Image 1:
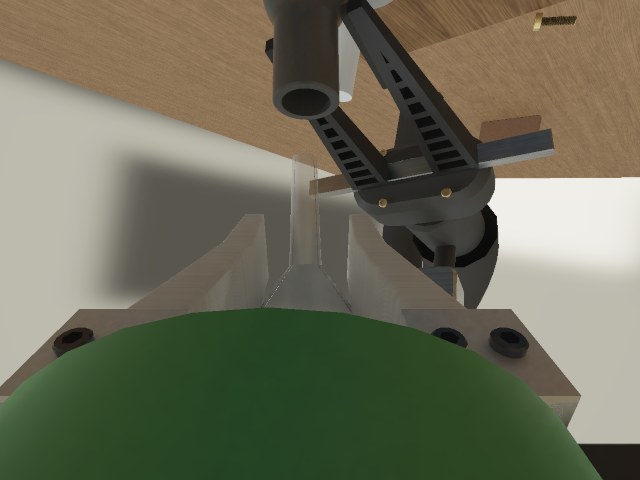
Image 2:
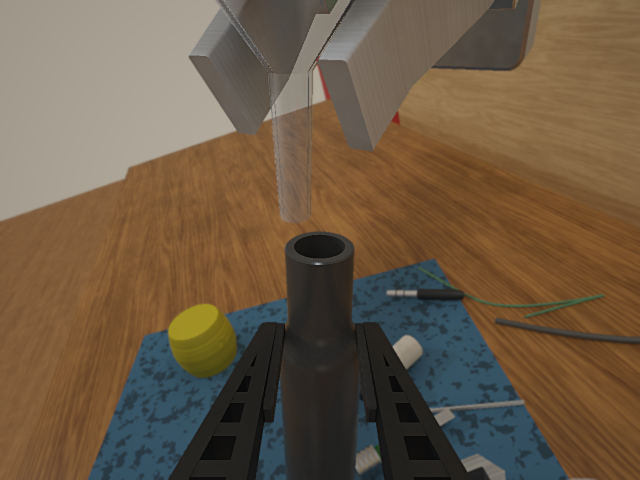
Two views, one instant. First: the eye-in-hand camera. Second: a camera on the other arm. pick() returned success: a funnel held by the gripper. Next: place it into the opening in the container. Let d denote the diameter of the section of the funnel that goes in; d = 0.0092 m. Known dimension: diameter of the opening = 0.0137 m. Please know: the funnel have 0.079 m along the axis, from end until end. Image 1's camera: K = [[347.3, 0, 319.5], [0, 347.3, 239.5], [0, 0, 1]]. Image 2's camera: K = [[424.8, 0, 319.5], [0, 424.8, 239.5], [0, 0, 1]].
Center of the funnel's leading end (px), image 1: [304, 157]
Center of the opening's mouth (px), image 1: [306, 103]
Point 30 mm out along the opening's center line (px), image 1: [306, 207]
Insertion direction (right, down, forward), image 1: [-0.01, -0.98, 0.18]
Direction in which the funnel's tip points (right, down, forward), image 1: [-0.01, -0.99, 0.15]
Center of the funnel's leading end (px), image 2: [295, 216]
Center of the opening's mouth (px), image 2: [319, 246]
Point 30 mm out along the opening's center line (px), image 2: [319, 133]
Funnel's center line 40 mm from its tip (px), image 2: [288, 28]
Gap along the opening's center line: 12.1 mm
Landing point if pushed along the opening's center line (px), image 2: [297, 260]
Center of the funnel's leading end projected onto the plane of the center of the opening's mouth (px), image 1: [304, 120]
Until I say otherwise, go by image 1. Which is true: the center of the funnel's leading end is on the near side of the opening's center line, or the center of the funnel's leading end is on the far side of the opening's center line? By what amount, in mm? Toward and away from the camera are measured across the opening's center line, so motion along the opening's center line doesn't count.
Far side, 9.5 mm
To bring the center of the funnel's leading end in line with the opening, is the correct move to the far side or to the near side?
Near side
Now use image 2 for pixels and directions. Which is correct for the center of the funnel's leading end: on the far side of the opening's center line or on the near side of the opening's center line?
Near side
